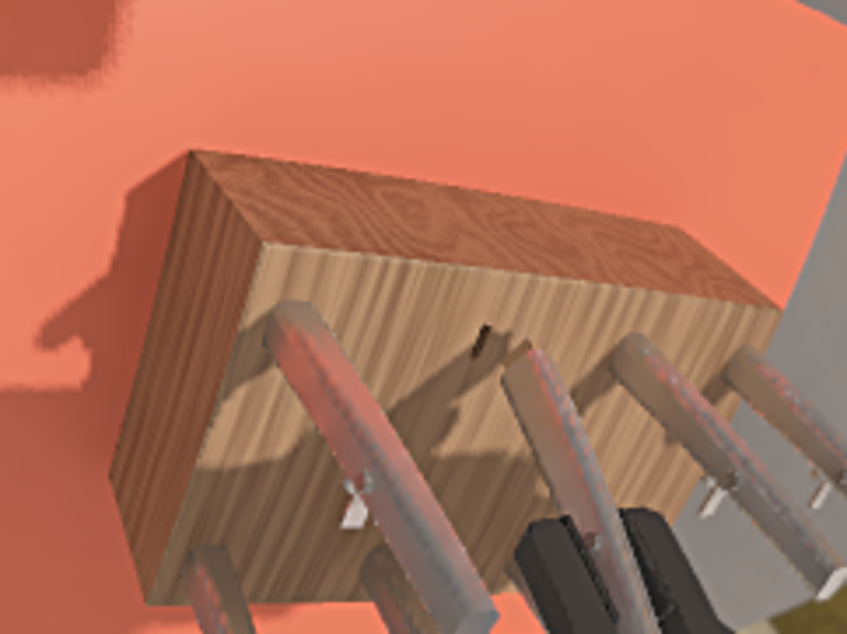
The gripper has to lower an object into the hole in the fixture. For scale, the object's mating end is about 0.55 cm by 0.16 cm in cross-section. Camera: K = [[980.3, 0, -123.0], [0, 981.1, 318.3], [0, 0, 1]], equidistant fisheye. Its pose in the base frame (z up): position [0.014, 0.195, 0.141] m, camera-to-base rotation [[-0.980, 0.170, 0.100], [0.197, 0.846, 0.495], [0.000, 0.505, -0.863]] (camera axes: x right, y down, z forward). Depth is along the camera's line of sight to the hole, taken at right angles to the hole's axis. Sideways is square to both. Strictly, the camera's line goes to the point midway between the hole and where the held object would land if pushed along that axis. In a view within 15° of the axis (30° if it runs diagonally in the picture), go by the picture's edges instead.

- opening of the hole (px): (480, 342)
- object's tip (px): (517, 351)
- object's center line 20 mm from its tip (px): (562, 451)
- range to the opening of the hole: 14.8 cm
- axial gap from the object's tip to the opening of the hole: 3.1 mm
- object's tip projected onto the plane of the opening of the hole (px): (506, 339)
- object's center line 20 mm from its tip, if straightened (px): (590, 434)
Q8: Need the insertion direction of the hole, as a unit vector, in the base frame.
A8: [0.00, 0.00, -1.00]
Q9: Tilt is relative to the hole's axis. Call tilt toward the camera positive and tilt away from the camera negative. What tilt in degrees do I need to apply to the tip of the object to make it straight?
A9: +4°
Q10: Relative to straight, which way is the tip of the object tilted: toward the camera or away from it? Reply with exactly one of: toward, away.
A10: away
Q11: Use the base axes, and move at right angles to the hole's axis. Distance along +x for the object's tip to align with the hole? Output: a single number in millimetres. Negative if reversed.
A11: 4.8
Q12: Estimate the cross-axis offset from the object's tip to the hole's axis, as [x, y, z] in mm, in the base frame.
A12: [4.8, -0.6, 0.0]
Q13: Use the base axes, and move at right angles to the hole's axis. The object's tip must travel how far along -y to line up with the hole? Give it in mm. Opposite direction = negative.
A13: 0.6
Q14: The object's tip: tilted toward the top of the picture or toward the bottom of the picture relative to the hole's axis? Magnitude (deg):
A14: up, 12°
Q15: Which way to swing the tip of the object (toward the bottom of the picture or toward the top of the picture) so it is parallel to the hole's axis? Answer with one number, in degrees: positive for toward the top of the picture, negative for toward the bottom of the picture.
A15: -12
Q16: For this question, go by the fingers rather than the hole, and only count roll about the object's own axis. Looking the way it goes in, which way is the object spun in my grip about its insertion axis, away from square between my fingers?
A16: Clockwise
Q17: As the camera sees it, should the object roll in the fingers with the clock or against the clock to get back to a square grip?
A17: against the clock
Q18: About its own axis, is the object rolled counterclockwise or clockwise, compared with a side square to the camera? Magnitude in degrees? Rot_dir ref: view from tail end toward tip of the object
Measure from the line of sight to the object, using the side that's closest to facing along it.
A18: Hard to tell from this view: somewhere between 8° clockwise and 24° counterclockwise. A closer look or another angle would help.
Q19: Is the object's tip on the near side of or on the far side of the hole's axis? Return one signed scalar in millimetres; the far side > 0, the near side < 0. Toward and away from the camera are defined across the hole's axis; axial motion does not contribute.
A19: 3.7
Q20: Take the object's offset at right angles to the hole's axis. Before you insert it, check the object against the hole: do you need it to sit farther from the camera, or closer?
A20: Closer
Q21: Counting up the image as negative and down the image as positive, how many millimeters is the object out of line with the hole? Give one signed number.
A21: -3.1 mm
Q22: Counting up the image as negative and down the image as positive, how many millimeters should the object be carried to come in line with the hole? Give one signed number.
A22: +3.1 mm
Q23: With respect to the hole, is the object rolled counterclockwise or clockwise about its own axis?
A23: clockwise
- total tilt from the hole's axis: 13°
